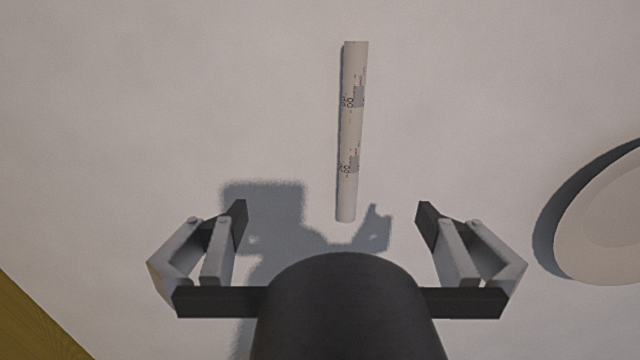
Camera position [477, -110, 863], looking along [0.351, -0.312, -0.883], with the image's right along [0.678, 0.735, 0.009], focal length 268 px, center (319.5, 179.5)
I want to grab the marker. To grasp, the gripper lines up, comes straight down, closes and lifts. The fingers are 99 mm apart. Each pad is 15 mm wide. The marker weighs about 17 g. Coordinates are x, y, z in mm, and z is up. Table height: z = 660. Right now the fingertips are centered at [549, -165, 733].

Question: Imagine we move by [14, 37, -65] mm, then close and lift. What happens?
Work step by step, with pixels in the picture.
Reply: Open fingertips: [312, 146] and [439, 147]
Their height above the table: 8 mm
Way in: clear.
The fingers overlap it by 8 mm from their tips.
Width at the pads: 15 mm
Once gripped, the pads press on it head-on.
Weight: about 17 g
Center of mass: [350, 143], 2 mm horizontally from the middle of where it's gripped
The pads can hold that.
Answer: It's held firmly, and lifts cleanly.

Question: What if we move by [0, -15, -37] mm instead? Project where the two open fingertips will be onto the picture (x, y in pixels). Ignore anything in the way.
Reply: [245, 193] and [382, 194]

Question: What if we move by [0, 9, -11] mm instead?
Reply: [261, 190] and [423, 192]
